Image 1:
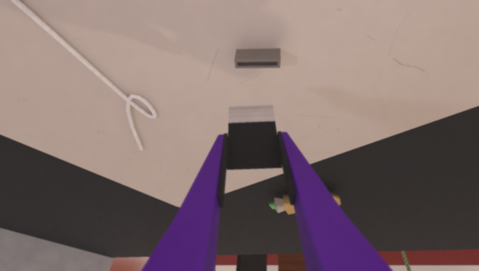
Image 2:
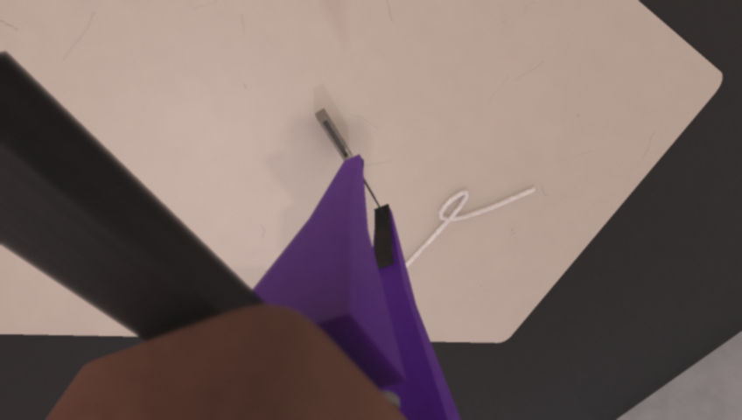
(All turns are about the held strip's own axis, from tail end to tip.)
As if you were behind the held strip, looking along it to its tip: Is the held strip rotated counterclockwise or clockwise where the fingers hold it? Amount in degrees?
0 deg

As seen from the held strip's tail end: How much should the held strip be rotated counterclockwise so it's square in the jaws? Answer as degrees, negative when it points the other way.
0
